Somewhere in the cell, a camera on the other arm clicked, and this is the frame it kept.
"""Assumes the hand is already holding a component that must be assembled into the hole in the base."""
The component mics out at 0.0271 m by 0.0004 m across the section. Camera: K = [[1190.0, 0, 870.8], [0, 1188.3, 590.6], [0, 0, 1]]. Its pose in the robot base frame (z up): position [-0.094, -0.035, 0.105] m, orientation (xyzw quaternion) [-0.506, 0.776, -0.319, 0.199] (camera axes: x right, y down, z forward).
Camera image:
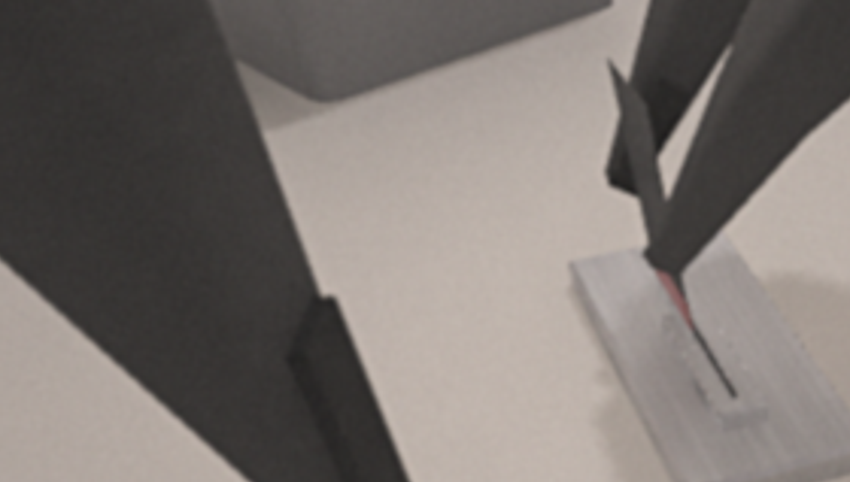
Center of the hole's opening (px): (711, 357)
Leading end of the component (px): (676, 317)
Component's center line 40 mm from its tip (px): (634, 119)
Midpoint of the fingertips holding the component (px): (638, 225)
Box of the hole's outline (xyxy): [687, 320, 738, 397]
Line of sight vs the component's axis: 61°
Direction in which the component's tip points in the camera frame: [0.08, 0.72, 0.69]
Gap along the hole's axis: 1.1 mm
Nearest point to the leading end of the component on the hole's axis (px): (711, 352)
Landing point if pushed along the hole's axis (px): (677, 321)
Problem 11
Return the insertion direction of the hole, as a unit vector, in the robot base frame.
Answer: [0.00, 0.00, -1.00]
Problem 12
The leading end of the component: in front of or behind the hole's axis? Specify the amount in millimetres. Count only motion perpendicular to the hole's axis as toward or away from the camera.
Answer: Behind, 13.3 mm
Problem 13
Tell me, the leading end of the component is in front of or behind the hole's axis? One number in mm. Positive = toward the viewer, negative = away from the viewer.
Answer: -13.3
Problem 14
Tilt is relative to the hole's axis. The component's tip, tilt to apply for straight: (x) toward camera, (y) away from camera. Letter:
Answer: y
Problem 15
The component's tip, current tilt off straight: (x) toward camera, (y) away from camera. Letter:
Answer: x
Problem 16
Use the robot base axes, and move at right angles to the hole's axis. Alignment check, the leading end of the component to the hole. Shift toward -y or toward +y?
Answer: -y
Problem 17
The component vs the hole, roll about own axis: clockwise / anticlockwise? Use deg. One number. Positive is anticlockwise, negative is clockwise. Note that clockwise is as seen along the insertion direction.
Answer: -1
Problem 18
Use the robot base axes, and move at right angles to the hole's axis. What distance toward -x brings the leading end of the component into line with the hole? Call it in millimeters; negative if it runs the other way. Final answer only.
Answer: 14.4
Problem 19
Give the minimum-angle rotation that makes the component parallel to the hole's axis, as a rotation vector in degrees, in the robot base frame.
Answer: [4, -4, 0]
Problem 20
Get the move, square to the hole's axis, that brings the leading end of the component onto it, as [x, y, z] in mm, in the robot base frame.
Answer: [-14.4, -2.4, 0.0]
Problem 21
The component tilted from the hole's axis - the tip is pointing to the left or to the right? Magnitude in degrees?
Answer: Right, 5°
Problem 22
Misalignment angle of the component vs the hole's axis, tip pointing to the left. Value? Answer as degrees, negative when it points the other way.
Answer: -5
